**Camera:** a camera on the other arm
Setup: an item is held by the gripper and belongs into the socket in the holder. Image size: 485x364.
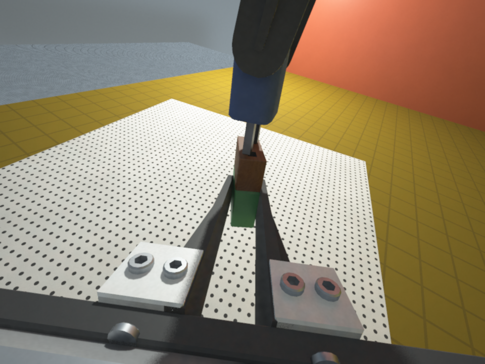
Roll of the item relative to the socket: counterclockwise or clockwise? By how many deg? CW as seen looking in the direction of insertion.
clockwise, 16 degrees

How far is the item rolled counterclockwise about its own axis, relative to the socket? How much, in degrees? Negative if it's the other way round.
-16

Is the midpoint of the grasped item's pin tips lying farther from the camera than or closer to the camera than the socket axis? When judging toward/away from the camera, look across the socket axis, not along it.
closer

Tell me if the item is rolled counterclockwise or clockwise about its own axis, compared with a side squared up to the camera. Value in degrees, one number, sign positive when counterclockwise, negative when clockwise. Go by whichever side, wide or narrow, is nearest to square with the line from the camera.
-8

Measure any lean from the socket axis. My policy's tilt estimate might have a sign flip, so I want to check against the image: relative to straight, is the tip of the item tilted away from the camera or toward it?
The tip is tilted toward the camera.

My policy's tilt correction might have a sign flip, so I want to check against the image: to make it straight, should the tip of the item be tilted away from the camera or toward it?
The tip should be tilted away from the camera.
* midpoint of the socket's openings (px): (250, 146)
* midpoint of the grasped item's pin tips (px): (250, 147)
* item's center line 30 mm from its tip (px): (260, 89)
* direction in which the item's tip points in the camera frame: [-0.13, 0.88, 0.45]

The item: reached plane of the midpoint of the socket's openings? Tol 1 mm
yes
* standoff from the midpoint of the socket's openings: 1 mm
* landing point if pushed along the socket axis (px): (250, 148)
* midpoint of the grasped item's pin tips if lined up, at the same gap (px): (250, 145)
